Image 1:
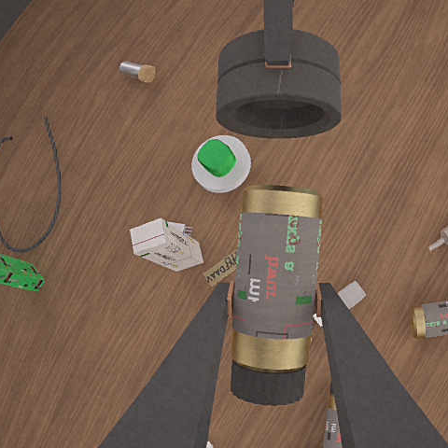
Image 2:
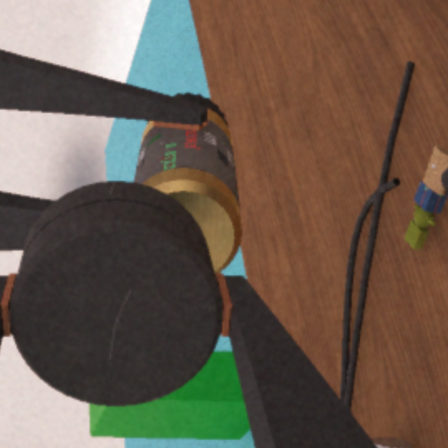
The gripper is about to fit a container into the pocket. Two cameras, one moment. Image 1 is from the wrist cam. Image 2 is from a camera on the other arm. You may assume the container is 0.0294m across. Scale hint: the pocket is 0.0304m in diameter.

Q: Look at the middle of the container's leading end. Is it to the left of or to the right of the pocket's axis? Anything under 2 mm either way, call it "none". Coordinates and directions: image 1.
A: none
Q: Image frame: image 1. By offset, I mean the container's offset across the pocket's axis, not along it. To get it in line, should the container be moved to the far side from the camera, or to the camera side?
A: To the camera side, 17 mm.
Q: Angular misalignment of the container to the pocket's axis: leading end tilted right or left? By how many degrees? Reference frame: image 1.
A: 5° right
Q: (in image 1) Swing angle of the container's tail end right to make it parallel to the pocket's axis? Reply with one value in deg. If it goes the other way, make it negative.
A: +5
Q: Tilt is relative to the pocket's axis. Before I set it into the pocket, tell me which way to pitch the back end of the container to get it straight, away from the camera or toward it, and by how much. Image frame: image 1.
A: Toward the camera by 6°
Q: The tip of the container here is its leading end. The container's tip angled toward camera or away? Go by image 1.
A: toward
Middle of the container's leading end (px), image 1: (283, 189)
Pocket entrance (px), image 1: (278, 119)
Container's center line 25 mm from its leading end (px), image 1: (277, 258)
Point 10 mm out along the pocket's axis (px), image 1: (278, 148)
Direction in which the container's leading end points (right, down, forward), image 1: [0.08, -1.00, -0.05]
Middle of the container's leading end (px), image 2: (183, 237)
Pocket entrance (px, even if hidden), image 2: (116, 269)
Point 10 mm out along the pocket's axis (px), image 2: (116, 250)
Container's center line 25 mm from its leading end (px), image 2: (185, 194)
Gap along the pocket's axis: 21 mm
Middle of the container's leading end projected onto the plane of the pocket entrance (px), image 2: (190, 274)
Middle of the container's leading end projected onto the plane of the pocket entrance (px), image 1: (283, 135)
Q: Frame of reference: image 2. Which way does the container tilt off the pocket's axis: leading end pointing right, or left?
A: Left
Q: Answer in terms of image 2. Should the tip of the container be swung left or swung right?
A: It should be swung right.
